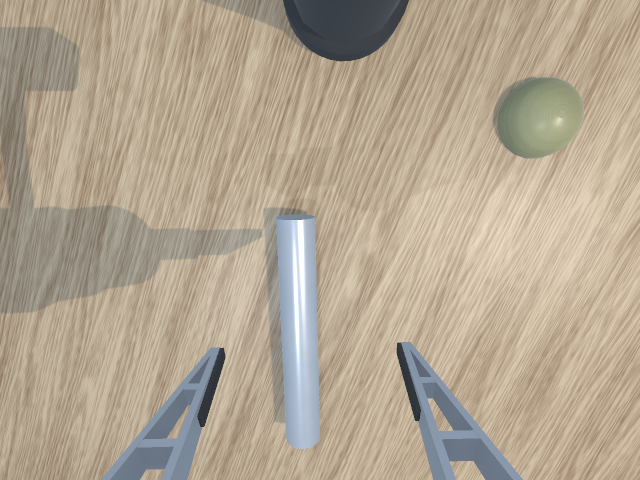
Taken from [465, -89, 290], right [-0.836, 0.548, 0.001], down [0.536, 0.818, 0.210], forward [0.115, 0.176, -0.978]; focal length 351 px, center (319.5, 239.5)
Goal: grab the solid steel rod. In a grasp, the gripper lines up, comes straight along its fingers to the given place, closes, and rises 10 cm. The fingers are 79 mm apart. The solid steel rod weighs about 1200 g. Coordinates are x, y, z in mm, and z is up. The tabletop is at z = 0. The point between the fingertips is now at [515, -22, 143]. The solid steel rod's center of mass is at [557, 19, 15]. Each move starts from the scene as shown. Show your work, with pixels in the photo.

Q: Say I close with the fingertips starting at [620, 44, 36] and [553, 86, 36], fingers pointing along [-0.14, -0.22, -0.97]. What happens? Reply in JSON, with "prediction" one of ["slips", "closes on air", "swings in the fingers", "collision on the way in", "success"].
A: Open fingertips: [252, 407] and [348, 405]
Their height above the table: 36 mm
Way in: clear.
Between the pads: nothing. They close 4 mm short of it.
Answer: {"prediction": "closes on air"}

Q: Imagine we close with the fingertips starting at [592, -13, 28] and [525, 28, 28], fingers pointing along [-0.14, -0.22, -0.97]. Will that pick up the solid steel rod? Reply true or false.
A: Open fingertips: [240, 332] and [337, 330]
Their height above the table: 28 mm
Way in: clear.
The fingers overlap it by 3 mm from their tips.
They meet a corner or a slope.
That's too steep for friction to hold.
Answer: false
